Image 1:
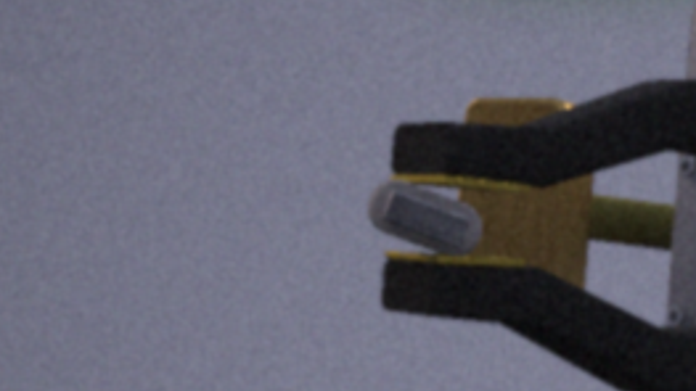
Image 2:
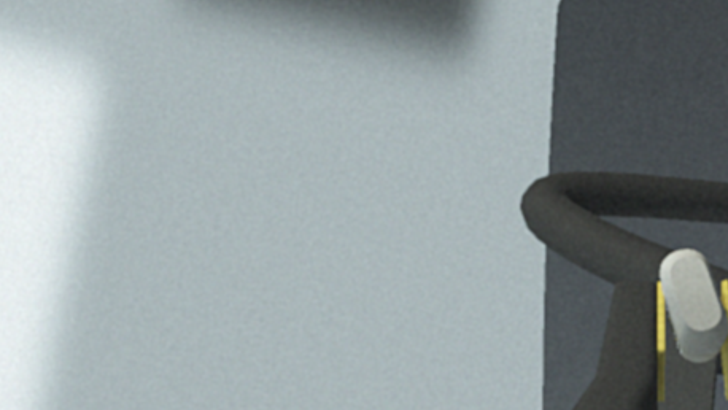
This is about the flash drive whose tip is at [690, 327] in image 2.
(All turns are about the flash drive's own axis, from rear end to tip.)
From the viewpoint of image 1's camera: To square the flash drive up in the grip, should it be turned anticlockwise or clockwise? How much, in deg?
17 degrees anticlockwise

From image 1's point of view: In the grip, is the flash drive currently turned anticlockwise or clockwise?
Clockwise

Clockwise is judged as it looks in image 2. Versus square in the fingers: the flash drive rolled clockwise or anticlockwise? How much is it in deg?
17 degrees anticlockwise

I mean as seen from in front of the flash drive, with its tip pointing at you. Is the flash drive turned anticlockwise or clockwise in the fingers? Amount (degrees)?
17 degrees clockwise

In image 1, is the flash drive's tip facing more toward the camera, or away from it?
Toward
